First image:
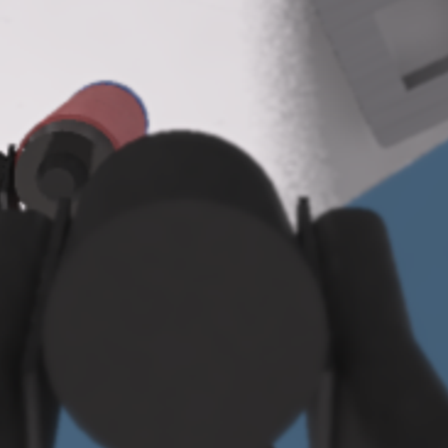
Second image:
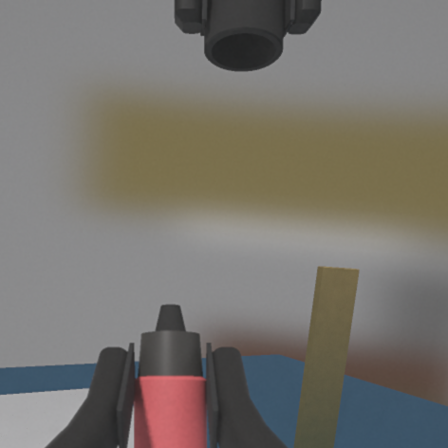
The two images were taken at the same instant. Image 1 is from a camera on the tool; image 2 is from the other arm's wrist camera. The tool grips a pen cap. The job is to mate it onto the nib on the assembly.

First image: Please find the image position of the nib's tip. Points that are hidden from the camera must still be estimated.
(57, 184)
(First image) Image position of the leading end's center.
(180, 232)
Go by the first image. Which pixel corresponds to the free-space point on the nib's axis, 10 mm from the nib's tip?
(47, 197)
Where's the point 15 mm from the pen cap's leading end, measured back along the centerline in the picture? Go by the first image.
(182, 279)
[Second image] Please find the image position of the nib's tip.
(170, 305)
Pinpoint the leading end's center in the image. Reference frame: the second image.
(243, 52)
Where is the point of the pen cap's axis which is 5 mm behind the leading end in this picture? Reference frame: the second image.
(243, 28)
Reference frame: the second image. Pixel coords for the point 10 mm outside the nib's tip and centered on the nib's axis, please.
(170, 253)
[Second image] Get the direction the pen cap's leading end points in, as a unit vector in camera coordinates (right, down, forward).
[-0.03, 1.00, -0.06]
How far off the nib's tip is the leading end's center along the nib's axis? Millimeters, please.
52 mm
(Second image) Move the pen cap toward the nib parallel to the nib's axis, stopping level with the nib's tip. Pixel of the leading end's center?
(246, 308)
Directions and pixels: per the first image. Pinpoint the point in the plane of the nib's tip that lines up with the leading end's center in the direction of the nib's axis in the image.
(189, 156)
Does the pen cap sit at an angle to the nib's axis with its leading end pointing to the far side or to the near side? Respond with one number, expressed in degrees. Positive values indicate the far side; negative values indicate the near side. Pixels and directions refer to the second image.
2
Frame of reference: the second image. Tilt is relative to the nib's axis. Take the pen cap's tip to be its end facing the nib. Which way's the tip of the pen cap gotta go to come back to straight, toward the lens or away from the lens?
Toward
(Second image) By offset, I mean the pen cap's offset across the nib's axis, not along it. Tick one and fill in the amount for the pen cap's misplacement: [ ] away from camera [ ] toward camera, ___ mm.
Away from camera, 4 mm
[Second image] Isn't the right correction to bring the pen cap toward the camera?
Yes
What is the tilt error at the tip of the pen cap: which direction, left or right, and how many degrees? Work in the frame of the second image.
Left, 2°
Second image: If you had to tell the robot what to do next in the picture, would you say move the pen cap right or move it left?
I'd say move it left.
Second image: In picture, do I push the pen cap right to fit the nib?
No
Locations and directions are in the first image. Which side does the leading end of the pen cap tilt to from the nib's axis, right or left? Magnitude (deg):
2° left
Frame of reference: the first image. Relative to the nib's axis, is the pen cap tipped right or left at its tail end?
right
